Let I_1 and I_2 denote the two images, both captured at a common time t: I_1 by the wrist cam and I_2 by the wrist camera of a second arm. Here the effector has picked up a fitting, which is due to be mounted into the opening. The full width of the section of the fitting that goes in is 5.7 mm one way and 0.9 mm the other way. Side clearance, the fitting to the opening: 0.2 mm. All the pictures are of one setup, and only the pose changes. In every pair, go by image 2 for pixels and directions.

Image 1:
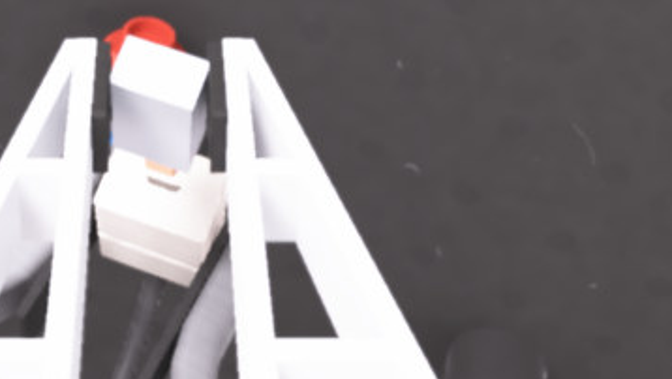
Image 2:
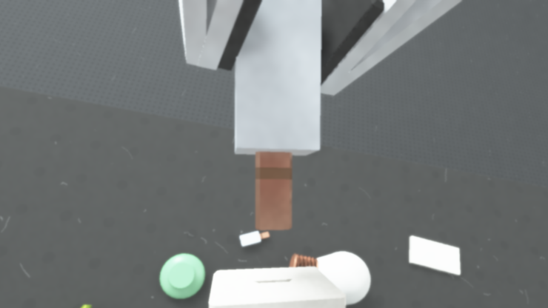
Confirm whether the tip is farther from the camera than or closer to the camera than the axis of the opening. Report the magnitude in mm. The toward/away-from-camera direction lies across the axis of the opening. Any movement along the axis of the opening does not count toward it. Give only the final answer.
1 mm closer

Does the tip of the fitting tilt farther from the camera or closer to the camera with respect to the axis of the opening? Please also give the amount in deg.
0°

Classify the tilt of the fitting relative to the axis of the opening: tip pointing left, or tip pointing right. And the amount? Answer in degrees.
0°

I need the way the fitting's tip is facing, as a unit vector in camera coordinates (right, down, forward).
[-0.01, 1.00, 0.03]

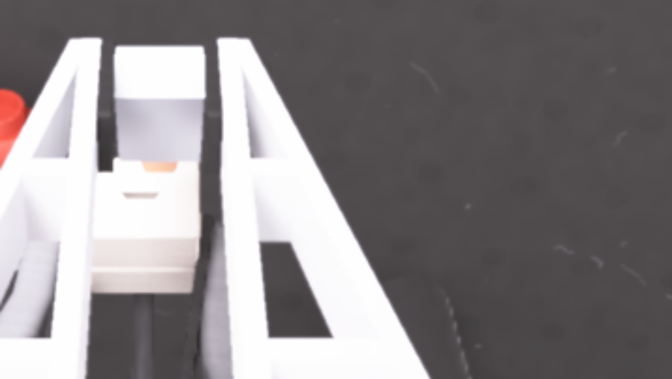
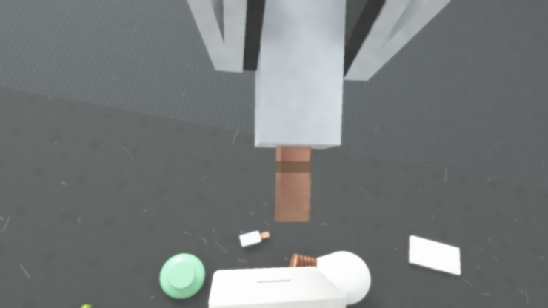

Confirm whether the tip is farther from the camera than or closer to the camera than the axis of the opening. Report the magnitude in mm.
0 mm

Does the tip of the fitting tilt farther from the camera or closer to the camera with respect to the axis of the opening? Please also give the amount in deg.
3° farther

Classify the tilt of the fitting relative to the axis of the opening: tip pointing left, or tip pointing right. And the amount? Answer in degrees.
1° left

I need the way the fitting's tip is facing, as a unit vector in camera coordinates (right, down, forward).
[-0.02, 1.00, 0.09]

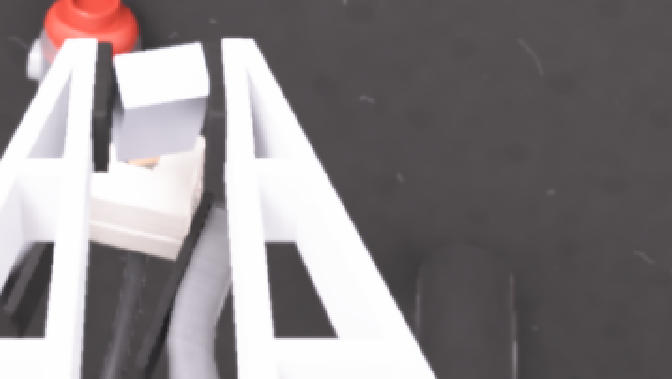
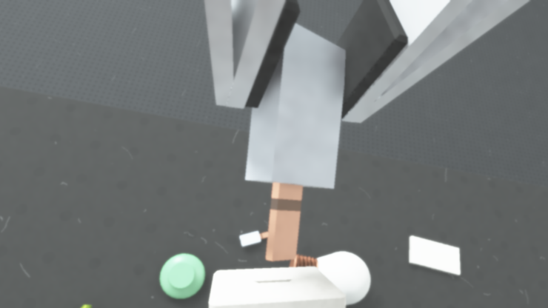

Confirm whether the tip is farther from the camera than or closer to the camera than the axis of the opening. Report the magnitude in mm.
1 mm closer

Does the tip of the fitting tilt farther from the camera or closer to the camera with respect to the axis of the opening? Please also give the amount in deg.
1° closer

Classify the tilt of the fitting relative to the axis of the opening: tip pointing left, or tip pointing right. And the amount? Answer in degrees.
5° left

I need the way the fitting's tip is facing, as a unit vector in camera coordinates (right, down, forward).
[-0.10, 1.00, 0.02]

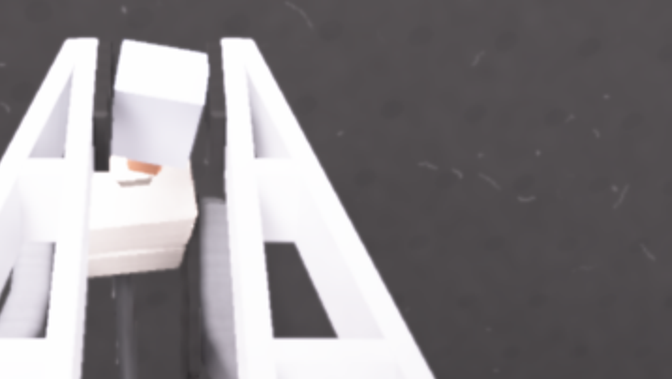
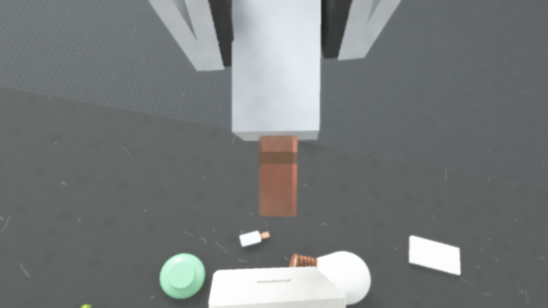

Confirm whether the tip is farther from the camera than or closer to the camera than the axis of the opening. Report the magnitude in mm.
3 mm closer

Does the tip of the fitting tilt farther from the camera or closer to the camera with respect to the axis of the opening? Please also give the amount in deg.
0°

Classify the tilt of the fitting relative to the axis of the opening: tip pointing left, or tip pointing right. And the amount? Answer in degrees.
0°

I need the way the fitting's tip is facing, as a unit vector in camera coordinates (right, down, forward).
[-0.01, 1.00, 0.03]

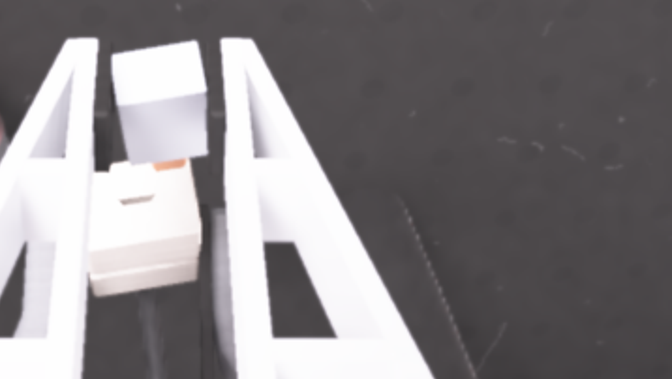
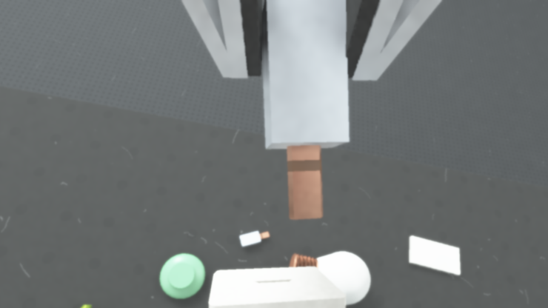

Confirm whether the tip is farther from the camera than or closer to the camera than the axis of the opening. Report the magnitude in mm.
2 mm farther

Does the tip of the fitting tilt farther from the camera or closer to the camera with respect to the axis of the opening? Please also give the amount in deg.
1° farther

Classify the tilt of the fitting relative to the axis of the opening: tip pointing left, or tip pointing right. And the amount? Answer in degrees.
2° right

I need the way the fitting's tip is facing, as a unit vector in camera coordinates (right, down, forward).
[0.04, 1.00, 0.05]

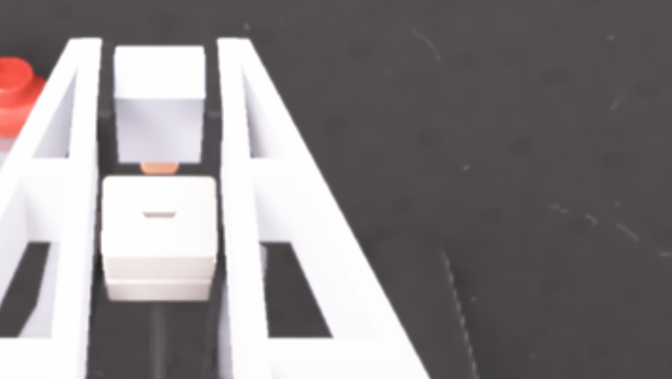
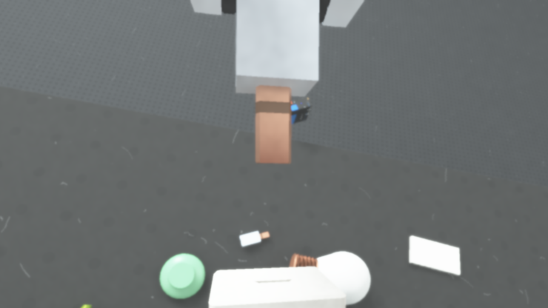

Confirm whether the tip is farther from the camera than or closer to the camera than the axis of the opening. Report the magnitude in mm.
0 mm

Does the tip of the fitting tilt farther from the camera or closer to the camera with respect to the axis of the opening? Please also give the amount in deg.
0°

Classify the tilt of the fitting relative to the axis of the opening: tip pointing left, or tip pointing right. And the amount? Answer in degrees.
0°

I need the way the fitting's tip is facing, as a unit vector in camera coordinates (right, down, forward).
[-0.01, 1.00, 0.03]
